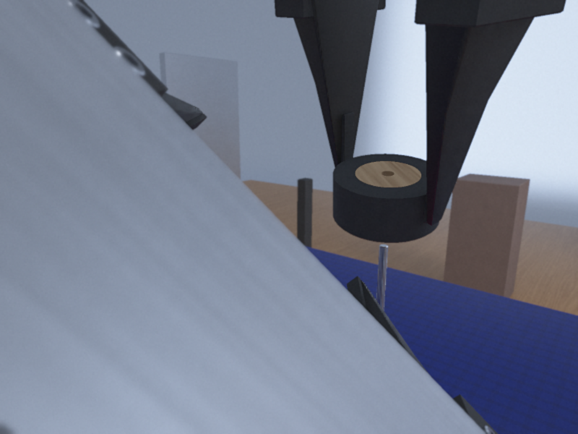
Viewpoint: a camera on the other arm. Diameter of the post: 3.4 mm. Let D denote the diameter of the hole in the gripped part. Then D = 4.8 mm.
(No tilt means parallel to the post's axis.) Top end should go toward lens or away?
away
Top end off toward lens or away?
toward
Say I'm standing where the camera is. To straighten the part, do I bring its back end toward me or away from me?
Away
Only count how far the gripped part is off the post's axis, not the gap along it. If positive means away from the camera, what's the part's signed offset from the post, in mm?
+2.8 mm
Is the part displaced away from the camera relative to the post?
Yes
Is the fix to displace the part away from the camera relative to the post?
No
